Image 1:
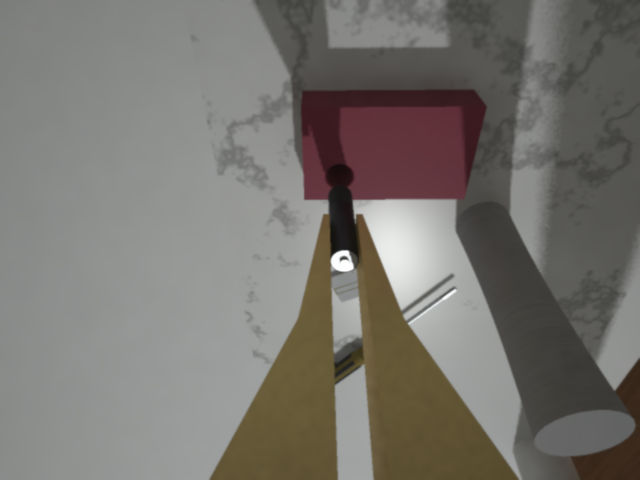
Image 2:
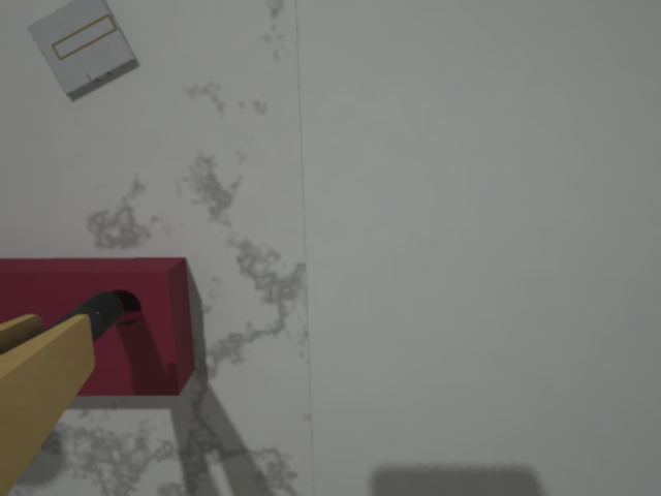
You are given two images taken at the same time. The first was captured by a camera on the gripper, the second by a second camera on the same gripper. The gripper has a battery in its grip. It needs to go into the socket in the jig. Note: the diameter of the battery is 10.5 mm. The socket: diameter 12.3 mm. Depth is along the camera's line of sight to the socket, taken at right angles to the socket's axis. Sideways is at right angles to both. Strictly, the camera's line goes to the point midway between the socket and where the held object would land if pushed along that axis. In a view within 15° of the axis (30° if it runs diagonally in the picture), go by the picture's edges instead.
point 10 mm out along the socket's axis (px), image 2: (107, 320)
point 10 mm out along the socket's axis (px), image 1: (340, 188)
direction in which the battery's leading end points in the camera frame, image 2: [0.00, -0.25, 0.97]
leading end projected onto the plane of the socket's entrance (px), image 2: (120, 297)
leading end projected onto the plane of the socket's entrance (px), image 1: (339, 184)
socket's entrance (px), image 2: (122, 308)
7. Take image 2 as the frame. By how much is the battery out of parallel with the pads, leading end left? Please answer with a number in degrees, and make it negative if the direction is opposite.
0
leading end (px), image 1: (340, 195)
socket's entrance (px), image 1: (339, 176)
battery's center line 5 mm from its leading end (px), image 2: (98, 313)
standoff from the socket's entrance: 9.2 mm
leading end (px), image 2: (107, 307)
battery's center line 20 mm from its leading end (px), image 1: (341, 222)
